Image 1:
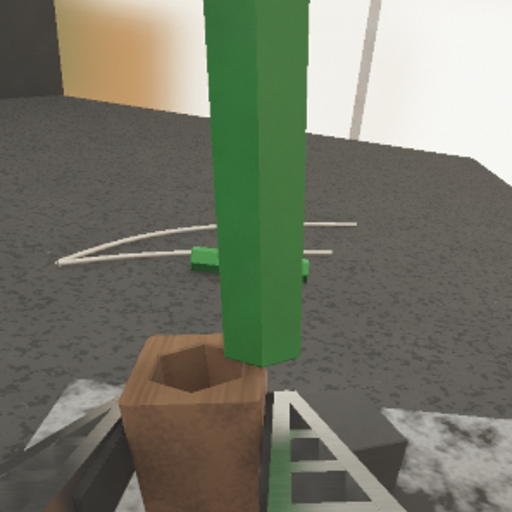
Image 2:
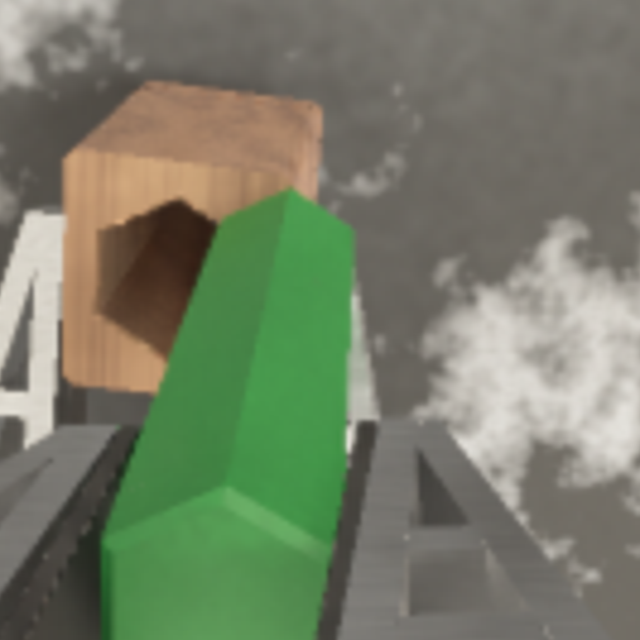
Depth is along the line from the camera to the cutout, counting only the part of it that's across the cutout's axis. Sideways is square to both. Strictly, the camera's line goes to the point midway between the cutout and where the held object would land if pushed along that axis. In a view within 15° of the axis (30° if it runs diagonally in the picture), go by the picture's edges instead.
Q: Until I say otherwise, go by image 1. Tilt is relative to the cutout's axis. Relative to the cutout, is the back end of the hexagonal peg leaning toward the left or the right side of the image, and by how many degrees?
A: Toward the right side, 2 degrees

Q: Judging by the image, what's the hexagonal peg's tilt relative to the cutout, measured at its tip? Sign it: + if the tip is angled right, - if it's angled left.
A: -2°

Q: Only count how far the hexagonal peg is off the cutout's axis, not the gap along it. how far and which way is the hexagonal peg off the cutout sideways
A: 13.8 mm right

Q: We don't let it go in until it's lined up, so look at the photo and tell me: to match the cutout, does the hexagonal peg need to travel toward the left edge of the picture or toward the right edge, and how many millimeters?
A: Toward the left edge, 13.8 mm

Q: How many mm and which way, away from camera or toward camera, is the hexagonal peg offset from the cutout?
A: 3.2 mm away from the camera.

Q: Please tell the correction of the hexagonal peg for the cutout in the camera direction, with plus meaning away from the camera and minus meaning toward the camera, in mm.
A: -3.2 mm

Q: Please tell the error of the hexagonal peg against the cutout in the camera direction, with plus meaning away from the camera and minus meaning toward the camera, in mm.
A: +3.2 mm
